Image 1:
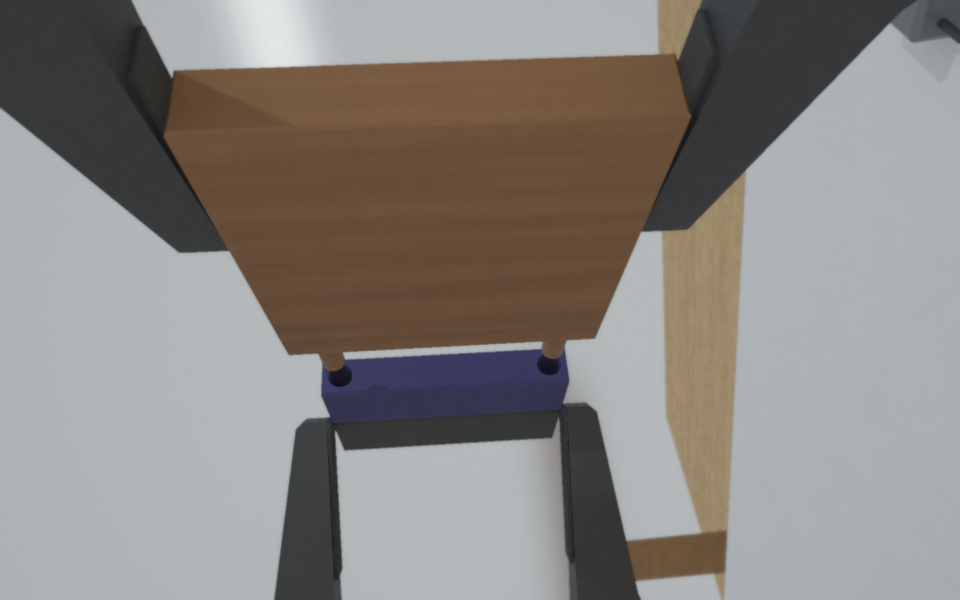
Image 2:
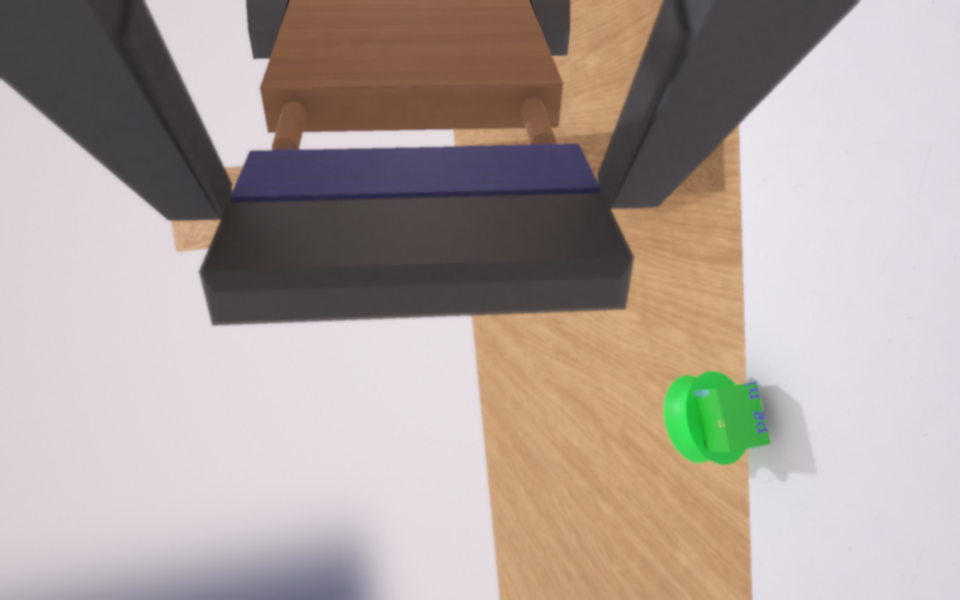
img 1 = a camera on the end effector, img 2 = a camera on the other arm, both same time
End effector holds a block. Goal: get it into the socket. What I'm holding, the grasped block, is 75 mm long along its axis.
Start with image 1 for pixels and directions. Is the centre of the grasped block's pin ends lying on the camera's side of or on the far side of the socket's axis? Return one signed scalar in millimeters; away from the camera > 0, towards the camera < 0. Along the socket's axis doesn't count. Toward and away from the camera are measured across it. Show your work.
Image 1: tip at (443, 355), socket at (445, 370)
Image 2: tip at (416, 148), socket at (417, 168)
Let g be the gap along the axis, d the offset away from image 1's camera, and s the offset to the right in image 1
s ≈ -0.2 mm
In image 1 it looks 2.8 mm out along the axis: 0.43 g + 0.91 d = 2.8
In image 2 it looks 3.3 mm out along the axis: 0.42 g - 0.91 d = 3.3
Solving: g = 7.2 mm, d = -0.3 mm
So: -0.3
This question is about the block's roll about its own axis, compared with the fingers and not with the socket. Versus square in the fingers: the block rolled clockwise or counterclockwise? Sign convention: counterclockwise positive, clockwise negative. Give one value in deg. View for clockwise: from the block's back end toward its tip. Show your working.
Across its tip, its midline runs from (323, 362) to (562, 349)
Square in the fingers, that would run from (323, 362) to (562, 349)
So it's rolled about 0°
So: 0
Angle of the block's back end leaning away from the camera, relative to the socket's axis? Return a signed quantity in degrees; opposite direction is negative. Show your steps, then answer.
Tip at (443, 355)
50 mm back along its center line: (437, 218)
If it were straight, that would be at (435, 193)
The difference has a component of 24.4 px towards the camera
At about 5.88 px/mm, that's 24.4 / 5.88 = 4.1 mm
Its back end leans asin(4.1 / 50) = 5° that way, so its tip points away from the camera
So: -5
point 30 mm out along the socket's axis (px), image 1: (441, 294)
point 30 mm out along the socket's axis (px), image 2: (415, 101)
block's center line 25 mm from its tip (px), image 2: (413, 85)
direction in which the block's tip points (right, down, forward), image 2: [0.08, 0.64, -0.76]
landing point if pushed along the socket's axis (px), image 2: (416, 167)
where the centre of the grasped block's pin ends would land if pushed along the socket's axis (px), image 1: (444, 371)
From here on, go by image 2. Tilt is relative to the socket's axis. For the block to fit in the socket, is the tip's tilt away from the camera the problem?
Yes
